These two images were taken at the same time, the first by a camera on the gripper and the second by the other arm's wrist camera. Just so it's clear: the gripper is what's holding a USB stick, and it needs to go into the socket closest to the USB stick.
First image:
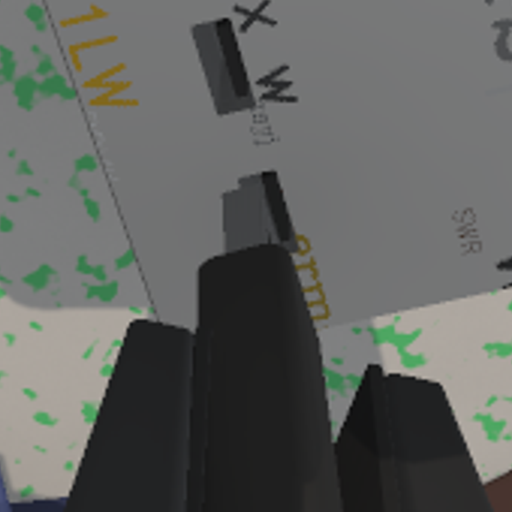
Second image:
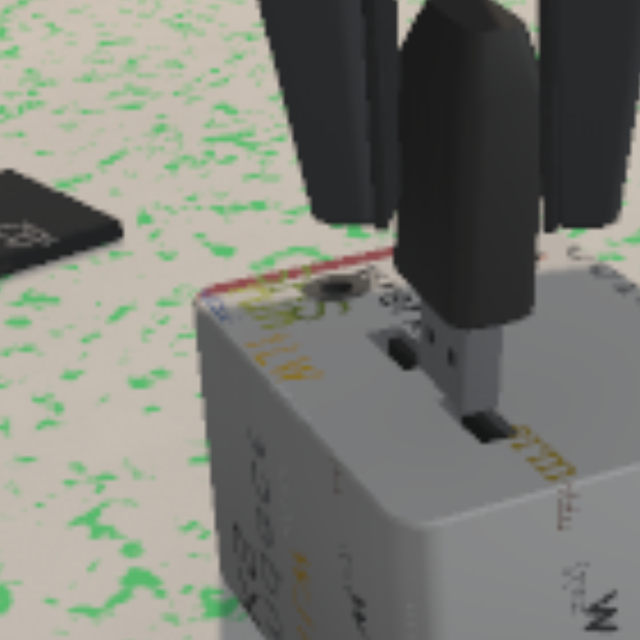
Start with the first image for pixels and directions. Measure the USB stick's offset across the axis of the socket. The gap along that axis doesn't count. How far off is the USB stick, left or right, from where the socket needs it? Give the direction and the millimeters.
1.9 mm left
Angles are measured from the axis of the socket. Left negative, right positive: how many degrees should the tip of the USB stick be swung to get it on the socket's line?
4°
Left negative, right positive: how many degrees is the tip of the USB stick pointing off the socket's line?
-4°
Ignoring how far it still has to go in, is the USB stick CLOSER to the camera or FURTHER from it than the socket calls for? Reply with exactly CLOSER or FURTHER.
CLOSER
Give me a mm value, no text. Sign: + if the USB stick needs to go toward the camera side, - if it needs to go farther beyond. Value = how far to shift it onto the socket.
-1.3
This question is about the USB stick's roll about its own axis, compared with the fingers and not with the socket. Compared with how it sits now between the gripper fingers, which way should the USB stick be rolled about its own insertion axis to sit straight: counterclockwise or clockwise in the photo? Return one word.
clockwise
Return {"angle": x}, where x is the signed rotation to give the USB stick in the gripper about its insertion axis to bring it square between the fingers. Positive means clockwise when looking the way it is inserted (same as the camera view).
{"angle": 31}
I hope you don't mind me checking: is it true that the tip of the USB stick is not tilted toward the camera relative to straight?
No
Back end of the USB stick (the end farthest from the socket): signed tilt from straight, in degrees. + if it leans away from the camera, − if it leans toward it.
4°
